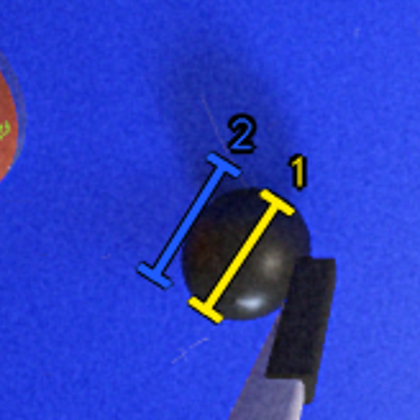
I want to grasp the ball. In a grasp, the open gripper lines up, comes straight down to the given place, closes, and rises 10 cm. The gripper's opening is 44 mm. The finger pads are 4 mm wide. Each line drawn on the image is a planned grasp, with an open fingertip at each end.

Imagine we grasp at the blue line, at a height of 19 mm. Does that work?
No.
